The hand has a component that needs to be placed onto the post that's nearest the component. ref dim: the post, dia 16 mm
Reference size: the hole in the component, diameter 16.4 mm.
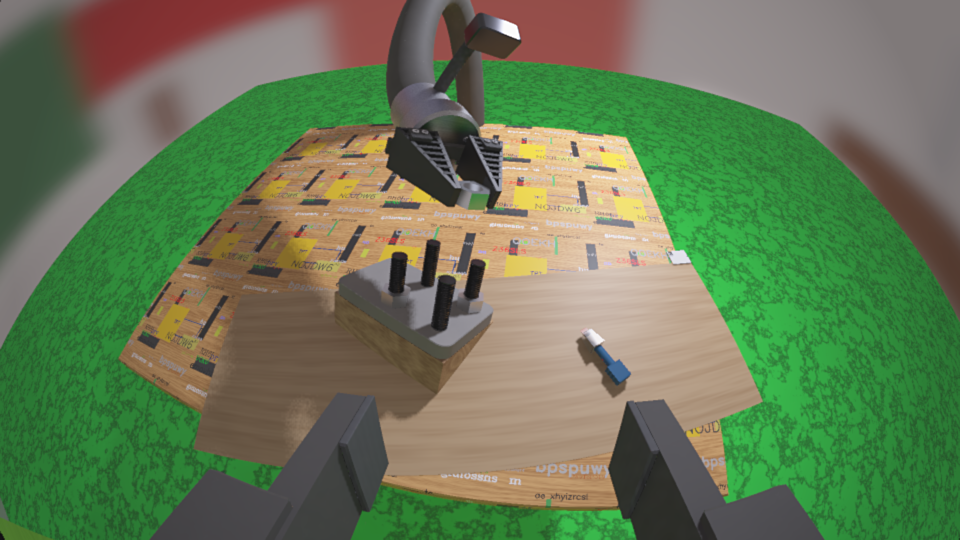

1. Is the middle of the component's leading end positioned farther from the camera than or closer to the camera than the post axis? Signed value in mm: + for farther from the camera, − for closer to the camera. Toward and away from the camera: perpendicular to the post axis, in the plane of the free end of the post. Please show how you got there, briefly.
Leading end at (468, 203), post at (447, 278)
Gap along the axis ≈ 67.0 mm
Pushed straight on, it lands at (453, 278)
Its miss has a component of 1.4 px farther from the camera
Scale that way ≈ 0.56 px/mm
Offset = 1.4 / 0.56 = 2.5 mm
=> 2.5

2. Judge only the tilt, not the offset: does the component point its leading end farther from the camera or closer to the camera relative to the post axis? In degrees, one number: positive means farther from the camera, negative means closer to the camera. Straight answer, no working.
5
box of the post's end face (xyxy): [439, 274, 456, 283]
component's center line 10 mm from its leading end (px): (471, 191)
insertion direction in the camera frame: [-0.20, 0.88, 0.43]
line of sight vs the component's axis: 70°
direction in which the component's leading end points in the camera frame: [-0.25, 0.83, 0.50]
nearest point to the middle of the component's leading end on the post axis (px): (461, 202)
